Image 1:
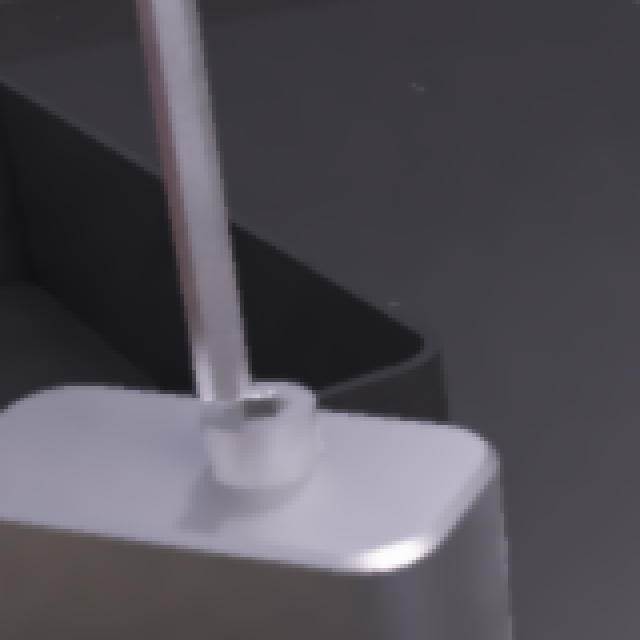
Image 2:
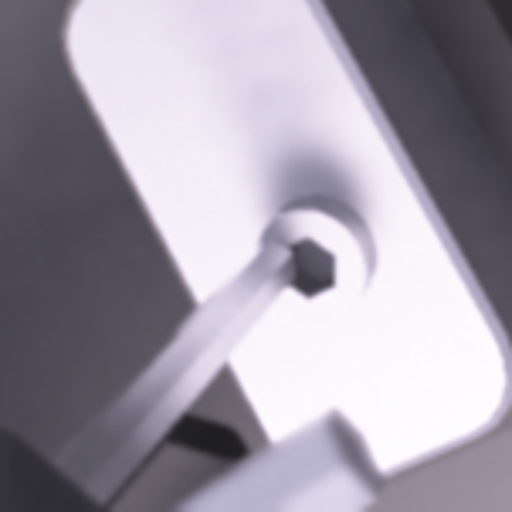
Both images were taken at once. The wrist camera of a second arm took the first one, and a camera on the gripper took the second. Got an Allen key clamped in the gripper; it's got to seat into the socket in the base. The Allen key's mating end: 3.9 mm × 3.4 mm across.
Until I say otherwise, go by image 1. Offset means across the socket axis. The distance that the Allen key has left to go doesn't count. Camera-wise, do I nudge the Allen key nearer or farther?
farther
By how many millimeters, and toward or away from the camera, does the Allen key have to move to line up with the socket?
1 mm away from the camera.
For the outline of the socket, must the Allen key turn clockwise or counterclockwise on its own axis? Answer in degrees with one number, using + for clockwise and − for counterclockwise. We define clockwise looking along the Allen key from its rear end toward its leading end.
+6
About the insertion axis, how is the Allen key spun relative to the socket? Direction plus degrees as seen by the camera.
CCW 6°
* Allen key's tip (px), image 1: (225, 394)
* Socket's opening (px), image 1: (257, 406)
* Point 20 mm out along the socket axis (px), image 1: (220, 154)
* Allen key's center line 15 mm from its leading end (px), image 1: (196, 205)
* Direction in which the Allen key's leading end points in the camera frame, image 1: [0.08, 0.89, 0.46]
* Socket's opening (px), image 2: (307, 268)
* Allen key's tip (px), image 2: (273, 264)
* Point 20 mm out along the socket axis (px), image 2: (239, 347)
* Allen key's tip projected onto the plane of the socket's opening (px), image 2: (278, 258)
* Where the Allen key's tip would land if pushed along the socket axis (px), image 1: (228, 414)
